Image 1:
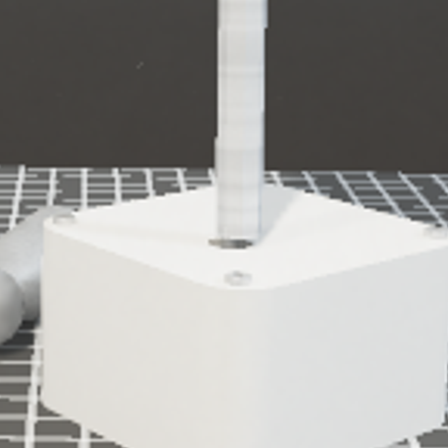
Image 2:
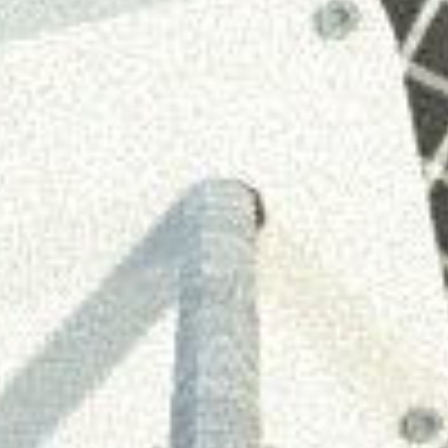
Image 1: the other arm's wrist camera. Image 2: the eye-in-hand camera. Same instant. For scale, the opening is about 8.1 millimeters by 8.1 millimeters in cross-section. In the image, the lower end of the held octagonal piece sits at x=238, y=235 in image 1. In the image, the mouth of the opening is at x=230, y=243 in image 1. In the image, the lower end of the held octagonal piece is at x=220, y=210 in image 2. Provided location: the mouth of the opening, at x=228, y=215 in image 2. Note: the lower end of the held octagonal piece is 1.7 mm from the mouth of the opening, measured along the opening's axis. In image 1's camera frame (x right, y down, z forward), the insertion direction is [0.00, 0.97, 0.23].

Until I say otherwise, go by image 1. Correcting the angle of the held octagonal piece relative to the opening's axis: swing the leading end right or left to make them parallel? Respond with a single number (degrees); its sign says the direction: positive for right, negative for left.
-1

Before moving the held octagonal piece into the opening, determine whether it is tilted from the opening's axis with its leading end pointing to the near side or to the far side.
Near side
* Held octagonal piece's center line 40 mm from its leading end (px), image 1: x=242, y=18
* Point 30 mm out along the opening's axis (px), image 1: x=237, y=83
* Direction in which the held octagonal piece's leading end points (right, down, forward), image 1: [0.01, 0.99, 0.14]
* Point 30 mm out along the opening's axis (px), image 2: x=235, y=297
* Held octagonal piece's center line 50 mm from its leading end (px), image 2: x=216, y=409
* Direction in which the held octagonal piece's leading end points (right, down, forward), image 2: [0.01, -0.47, 0.88]
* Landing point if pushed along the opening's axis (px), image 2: x=219, y=206
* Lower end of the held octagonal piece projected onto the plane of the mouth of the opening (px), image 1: x=238, y=244
